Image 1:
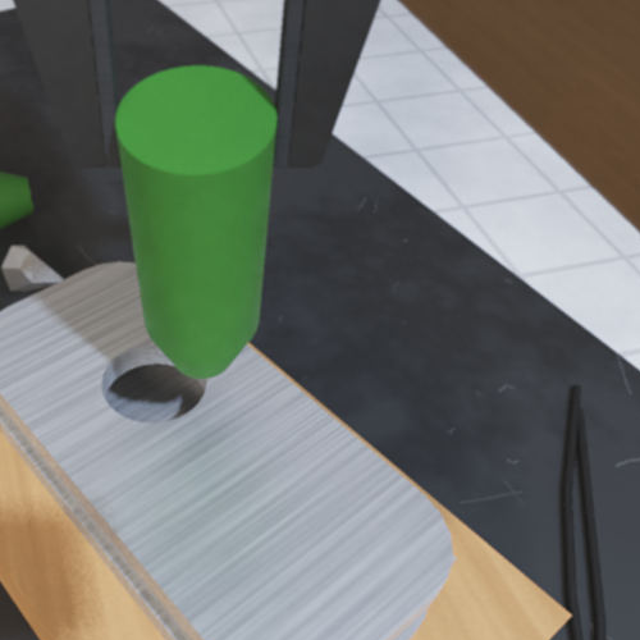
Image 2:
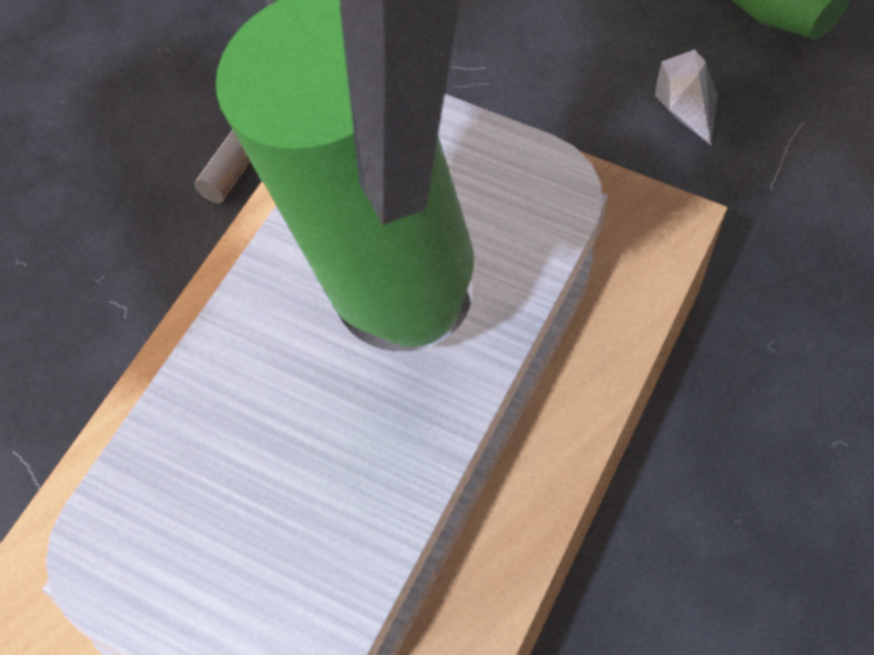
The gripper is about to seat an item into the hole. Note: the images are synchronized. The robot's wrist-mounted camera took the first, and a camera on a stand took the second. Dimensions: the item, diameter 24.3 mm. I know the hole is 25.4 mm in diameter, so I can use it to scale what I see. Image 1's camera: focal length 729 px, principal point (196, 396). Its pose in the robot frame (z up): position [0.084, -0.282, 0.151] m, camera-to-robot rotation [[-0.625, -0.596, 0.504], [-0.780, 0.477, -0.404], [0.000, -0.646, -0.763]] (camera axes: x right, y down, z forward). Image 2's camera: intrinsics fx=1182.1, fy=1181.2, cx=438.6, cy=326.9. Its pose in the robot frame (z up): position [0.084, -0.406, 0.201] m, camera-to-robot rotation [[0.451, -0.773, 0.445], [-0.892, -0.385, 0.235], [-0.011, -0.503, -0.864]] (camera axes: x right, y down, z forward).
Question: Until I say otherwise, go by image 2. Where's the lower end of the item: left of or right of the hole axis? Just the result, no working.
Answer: Right
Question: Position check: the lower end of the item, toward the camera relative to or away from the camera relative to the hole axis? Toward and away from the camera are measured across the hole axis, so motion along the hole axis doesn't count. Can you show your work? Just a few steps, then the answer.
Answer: Image 2: tip at (416, 308), hole at (403, 291)
Image 1: tip at (202, 351), hole at (154, 381)
Let g be the gap along the axis, d the offset away from image 2's camera, and s the offset to the right in image 2
s ≈ 2.2 mm
In image 2 it looks -3.2 mm out along the axis: 0.53 g + 0.85 d - 0.01 s = -3.2
In image 1 it looks 11.4 mm across the axis (right is positive): -0.9 d + 0.44 s = 11.4
Solving: g = 12.6 mm, d = -11.6 mm
Answer: Toward
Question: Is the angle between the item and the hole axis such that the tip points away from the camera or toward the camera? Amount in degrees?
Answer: 2° away
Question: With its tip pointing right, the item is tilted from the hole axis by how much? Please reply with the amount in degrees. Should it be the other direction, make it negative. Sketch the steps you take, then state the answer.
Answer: Tip at (416, 308)
50 mm back along its center line: (341, 133)
If it were straight, that would be at (406, 113)
The difference has a component of 66.3 px left
At about 7.59 px/mm, that's 66.3 / 7.59 = 8.7 mm
Its tail end leans asin(8.7 / 50) = 10° that way, so its tip points right
Answer: 10
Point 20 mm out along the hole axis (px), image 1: (150, 321)
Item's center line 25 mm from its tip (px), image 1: (200, 281)
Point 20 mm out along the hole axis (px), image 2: (398, 228)
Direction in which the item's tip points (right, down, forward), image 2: [0.18, 0.45, 0.88]
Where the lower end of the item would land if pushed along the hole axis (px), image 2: (418, 345)
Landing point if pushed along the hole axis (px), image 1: (202, 388)
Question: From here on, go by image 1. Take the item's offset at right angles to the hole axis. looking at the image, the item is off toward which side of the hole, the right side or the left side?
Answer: the right side
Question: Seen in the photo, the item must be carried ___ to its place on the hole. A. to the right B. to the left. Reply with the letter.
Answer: B
